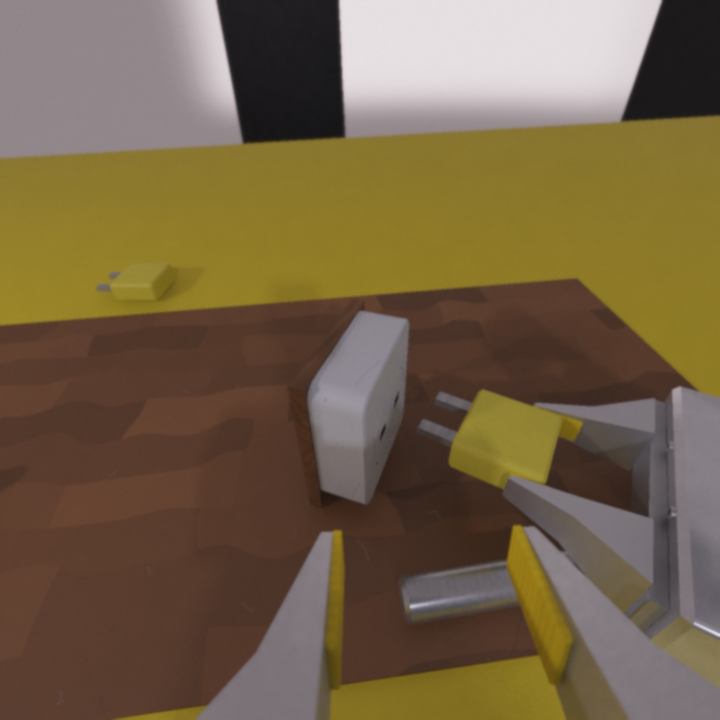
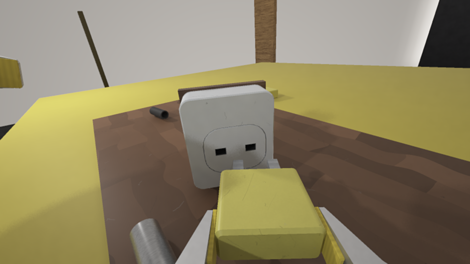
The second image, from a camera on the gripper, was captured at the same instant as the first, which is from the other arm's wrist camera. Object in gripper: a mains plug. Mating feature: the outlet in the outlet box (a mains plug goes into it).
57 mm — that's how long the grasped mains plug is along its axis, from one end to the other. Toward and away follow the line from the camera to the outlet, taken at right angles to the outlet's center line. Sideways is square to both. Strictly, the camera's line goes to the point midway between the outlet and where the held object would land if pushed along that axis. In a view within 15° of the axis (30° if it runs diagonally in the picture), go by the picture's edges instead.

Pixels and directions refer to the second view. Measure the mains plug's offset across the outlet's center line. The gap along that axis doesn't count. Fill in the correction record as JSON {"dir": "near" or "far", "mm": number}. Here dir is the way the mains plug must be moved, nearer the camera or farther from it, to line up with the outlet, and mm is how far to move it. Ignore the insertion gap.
{"dir": "near", "mm": 3.8}
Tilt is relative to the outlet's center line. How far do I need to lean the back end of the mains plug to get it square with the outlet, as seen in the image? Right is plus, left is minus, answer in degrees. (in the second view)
9°
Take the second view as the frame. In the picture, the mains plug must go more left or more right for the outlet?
More left
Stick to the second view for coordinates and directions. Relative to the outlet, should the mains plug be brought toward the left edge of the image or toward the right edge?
It should be brought toward the left edge.
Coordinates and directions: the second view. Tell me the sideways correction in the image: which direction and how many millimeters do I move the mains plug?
Left, 8.9 mm
